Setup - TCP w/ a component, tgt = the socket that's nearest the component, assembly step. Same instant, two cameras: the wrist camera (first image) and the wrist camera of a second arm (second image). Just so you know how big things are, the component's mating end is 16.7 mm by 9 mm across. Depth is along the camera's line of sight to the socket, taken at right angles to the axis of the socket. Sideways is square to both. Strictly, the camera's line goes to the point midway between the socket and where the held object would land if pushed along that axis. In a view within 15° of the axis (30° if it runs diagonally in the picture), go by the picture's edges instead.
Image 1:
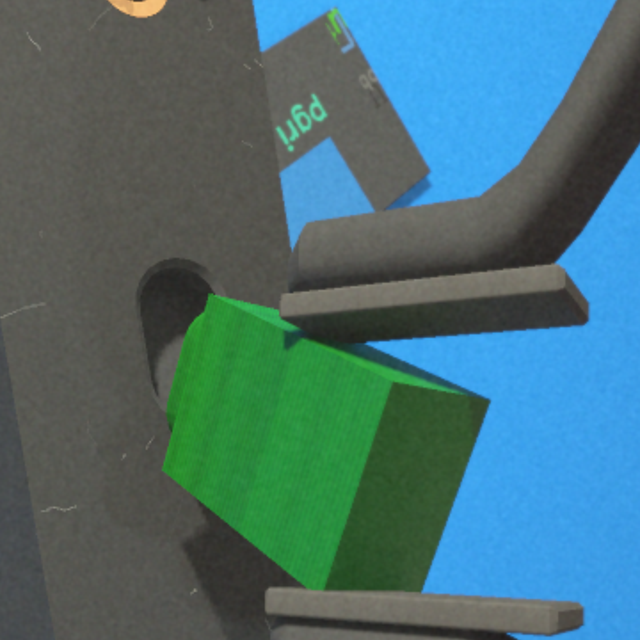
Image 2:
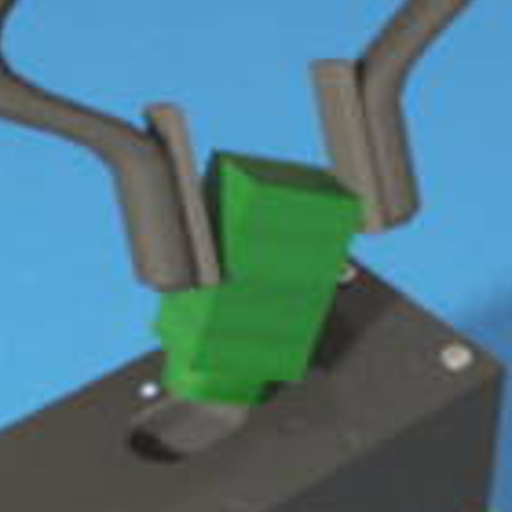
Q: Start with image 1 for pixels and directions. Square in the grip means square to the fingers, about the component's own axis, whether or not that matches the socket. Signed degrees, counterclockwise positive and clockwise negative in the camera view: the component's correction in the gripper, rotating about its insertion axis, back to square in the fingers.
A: -1.9°

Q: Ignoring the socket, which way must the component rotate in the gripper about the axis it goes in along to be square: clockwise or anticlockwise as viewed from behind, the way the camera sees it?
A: clockwise

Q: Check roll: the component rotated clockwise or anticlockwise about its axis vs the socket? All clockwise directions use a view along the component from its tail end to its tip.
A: Clockwise

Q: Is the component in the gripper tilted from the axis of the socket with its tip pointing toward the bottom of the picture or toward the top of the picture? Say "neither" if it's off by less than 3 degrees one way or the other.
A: Up

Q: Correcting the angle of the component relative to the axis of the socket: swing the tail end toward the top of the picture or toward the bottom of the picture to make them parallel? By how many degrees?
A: Up, 25.9 degrees
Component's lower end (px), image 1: (207, 375)
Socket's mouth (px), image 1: (189, 341)
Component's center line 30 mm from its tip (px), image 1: (372, 476)
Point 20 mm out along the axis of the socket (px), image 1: (274, 306)
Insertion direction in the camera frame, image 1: [-0.56, 0.05, 0.83]
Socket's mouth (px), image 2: (186, 422)
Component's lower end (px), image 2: (211, 390)
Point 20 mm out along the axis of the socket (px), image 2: (184, 318)
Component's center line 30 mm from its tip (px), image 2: (278, 205)
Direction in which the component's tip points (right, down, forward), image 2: [-0.32, 0.90, 0.30]
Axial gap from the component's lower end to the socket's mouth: 4 mm
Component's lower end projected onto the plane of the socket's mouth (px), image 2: (211, 410)
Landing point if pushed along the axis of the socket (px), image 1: (193, 380)
